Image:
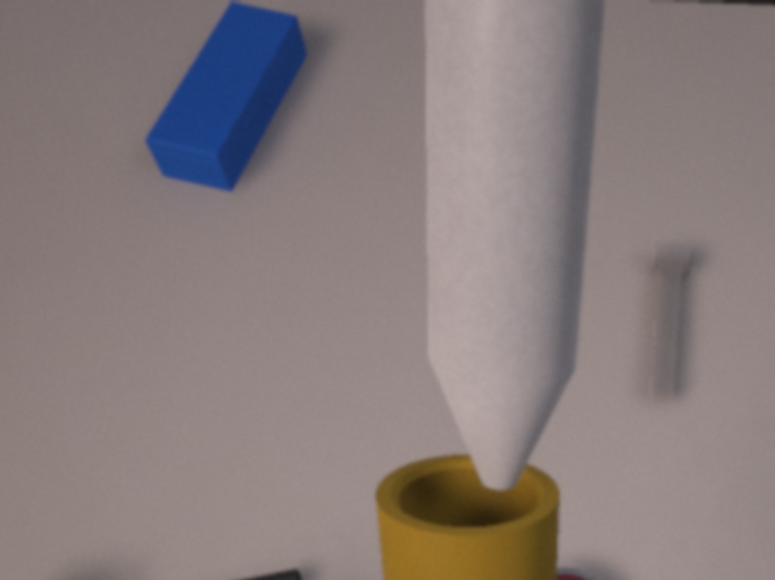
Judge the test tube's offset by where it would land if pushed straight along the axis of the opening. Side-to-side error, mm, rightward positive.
4 mm
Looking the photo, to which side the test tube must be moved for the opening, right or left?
Left
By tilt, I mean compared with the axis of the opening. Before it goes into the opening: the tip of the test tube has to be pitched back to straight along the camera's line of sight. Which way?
Away from the lens
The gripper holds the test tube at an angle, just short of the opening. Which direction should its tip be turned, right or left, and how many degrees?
Right, 2 degrees
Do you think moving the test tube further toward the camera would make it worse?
Yes
